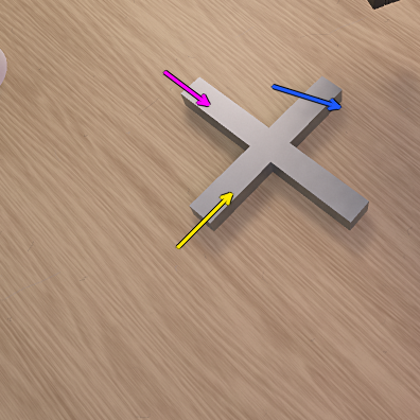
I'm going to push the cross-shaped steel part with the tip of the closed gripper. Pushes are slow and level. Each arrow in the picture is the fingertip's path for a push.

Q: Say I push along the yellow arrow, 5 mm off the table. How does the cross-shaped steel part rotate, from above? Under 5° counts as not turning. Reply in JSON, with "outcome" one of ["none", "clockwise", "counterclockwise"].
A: {"outcome": "none"}
